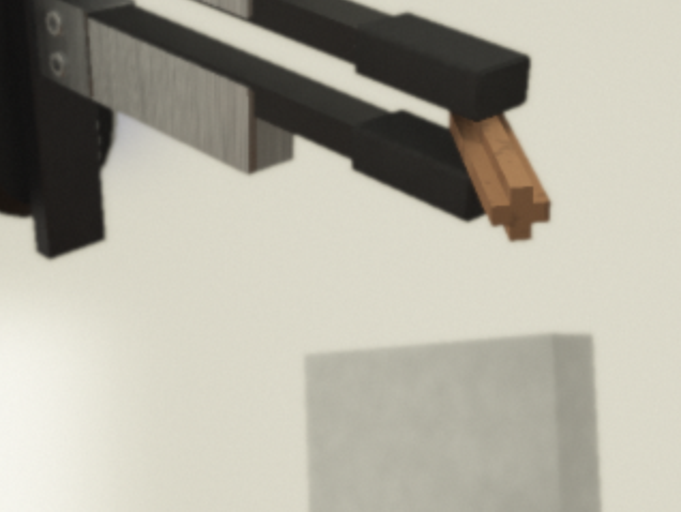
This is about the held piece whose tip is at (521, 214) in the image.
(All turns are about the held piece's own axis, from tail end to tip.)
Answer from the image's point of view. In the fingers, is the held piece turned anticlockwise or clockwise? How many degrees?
5° anticlockwise
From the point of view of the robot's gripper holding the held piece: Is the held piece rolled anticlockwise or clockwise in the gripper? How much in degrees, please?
5° clockwise
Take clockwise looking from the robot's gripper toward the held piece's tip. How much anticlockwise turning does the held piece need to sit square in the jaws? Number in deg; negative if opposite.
5
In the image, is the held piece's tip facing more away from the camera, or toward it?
Toward
